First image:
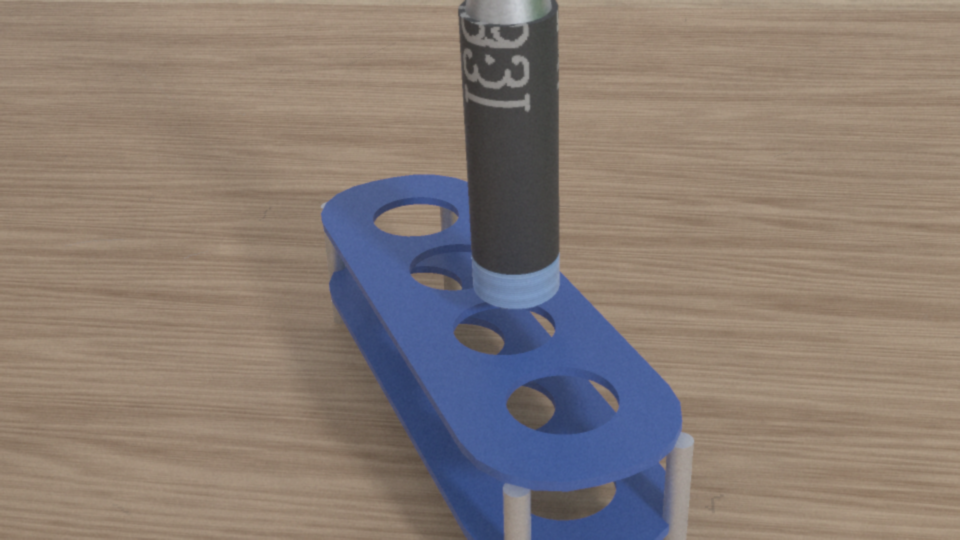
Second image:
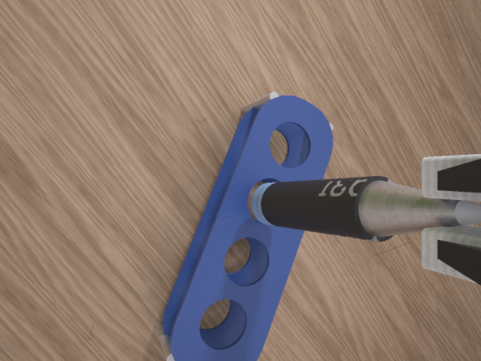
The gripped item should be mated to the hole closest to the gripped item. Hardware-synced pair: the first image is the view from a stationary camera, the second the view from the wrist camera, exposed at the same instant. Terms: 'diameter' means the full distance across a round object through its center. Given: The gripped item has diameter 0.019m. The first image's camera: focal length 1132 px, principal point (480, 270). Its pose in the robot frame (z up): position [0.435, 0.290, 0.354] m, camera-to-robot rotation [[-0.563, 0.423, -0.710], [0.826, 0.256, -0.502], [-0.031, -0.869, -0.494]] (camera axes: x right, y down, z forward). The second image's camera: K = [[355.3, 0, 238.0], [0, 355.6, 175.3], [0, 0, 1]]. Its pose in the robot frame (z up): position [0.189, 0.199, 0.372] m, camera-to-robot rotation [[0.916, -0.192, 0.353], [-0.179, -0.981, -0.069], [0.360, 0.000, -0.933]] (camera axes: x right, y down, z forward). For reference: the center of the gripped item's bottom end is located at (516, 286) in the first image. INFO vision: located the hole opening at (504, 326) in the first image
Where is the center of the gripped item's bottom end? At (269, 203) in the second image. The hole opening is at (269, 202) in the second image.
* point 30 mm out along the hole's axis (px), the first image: (501, 204)
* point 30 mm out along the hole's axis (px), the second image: (302, 207)
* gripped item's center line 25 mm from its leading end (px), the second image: (301, 205)
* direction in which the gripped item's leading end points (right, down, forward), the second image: [-0.42, 0.05, 0.91]
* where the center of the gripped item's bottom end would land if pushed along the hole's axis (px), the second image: (261, 202)
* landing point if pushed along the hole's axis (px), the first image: (517, 318)

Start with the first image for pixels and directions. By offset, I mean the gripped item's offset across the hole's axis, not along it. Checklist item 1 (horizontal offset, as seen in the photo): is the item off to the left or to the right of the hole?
Right

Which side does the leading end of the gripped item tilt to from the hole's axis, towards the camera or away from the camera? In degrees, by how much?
5° away

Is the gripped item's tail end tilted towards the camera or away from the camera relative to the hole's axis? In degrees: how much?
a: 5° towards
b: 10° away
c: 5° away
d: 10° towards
a

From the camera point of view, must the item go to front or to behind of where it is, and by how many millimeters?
To front, 3.1 mm

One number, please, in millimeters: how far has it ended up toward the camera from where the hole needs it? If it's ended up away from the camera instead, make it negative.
-3.1 mm
